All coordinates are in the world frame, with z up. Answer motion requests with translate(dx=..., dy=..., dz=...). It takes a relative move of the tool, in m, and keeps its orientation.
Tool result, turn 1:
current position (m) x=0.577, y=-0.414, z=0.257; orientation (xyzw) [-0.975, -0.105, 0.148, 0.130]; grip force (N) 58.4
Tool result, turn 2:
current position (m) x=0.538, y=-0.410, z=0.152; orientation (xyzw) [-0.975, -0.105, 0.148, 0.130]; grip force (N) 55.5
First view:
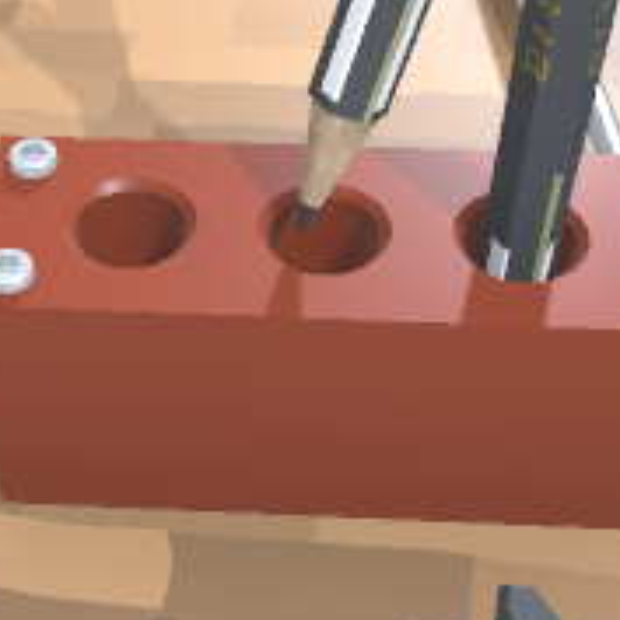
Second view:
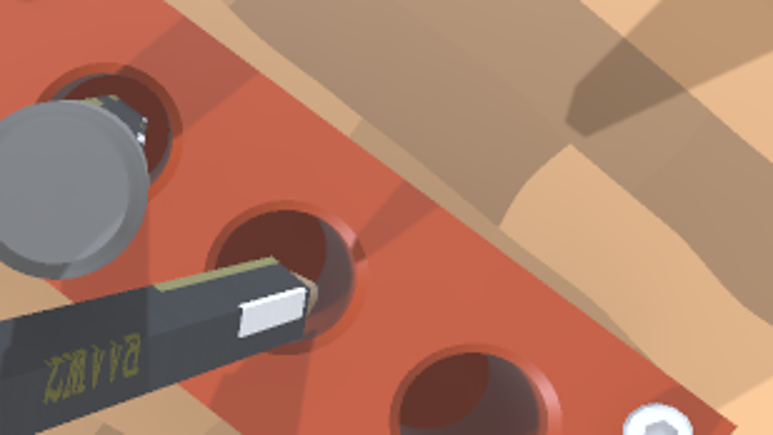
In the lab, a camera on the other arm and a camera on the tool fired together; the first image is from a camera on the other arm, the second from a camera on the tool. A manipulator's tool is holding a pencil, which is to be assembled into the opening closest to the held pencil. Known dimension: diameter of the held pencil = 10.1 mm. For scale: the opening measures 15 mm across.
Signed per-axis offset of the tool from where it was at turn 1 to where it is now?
x=-0.039, y=0.004, z=-0.105
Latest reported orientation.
[-0.975, -0.105, 0.148, 0.130]
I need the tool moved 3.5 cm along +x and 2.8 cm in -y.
translate(dx=0.035, dy=-0.028, dz=0.000)
